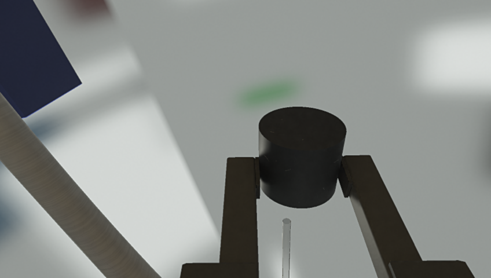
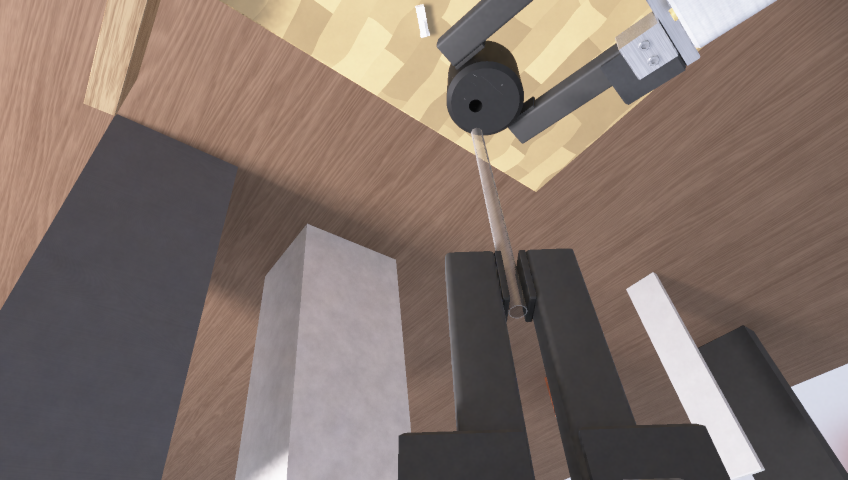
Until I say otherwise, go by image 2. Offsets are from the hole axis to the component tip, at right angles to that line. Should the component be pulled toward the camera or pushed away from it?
pushed
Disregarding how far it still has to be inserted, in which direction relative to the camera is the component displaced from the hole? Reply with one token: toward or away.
toward
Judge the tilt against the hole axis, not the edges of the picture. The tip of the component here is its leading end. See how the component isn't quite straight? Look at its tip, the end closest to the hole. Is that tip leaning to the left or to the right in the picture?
Left
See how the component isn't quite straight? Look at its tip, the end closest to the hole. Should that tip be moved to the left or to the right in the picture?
Right
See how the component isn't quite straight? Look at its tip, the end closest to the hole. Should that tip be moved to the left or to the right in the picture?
Right
